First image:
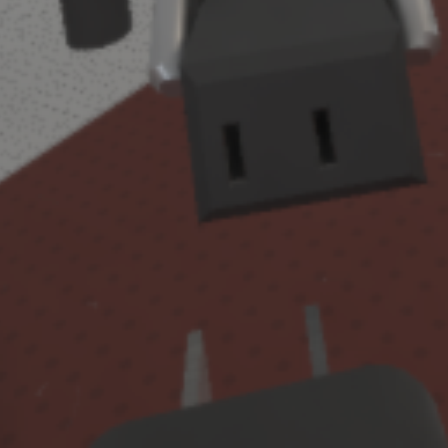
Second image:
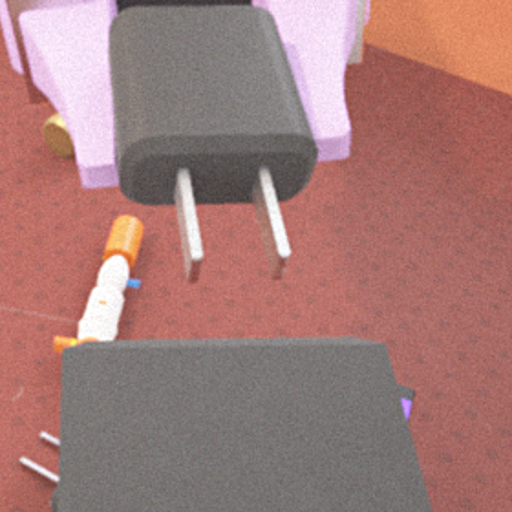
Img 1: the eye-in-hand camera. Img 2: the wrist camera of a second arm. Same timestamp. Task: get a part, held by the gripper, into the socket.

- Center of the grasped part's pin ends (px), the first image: (258, 349)
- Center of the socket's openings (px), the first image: (279, 145)
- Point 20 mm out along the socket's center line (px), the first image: (280, 214)
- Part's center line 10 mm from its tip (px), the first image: (260, 415)
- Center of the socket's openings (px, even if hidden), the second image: (240, 381)
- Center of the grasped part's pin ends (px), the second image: (238, 270)
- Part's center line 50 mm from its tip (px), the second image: (194, 57)
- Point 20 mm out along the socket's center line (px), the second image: (221, 244)
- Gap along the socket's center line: 23.8 mm
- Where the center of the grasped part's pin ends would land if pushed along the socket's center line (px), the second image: (260, 422)
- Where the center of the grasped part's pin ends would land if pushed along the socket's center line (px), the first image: (261, 238)
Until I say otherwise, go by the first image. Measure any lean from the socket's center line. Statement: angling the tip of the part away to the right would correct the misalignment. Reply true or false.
true
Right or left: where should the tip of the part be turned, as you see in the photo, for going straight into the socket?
right
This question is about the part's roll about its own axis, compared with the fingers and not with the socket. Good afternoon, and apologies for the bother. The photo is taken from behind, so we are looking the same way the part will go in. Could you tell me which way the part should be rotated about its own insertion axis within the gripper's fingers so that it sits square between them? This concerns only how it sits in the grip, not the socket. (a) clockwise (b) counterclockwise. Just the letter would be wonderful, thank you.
a
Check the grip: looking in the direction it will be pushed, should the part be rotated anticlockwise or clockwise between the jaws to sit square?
It should be rotated clockwise between the jaws.
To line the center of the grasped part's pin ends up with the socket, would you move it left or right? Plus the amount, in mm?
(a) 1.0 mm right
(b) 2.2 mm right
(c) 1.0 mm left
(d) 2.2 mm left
b
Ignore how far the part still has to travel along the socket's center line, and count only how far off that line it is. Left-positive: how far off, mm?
2.2 mm
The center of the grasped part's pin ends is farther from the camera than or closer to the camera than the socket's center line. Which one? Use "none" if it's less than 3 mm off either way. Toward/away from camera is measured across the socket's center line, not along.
Farther
